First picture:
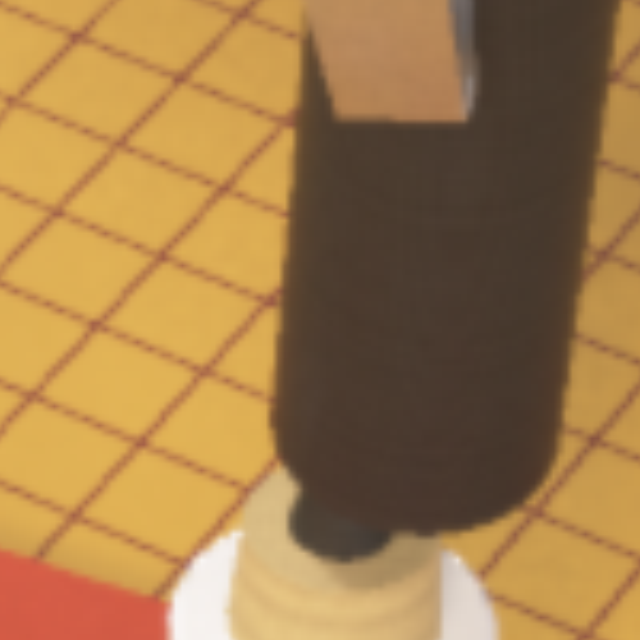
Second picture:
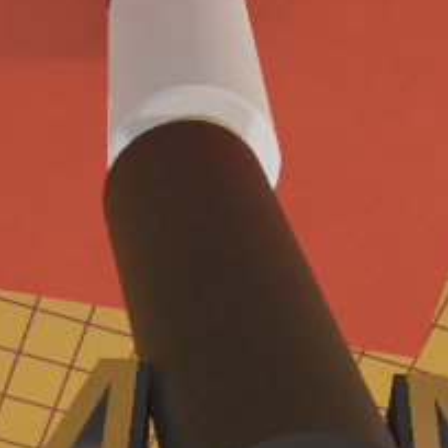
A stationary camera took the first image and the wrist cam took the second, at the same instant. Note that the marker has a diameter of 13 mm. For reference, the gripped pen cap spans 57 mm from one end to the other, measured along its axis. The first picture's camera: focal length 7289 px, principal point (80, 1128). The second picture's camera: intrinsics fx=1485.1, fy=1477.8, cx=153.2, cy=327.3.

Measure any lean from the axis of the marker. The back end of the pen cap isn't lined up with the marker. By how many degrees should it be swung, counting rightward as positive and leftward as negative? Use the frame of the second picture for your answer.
-6°
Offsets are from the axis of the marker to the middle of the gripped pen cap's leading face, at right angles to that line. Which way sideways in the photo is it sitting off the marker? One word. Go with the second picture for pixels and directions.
left
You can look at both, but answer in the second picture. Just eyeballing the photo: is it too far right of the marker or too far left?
It's too far left.
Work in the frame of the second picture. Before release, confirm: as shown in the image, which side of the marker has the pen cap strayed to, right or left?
Left
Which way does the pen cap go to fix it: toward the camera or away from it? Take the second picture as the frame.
Away from the camera, 3.8 mm.
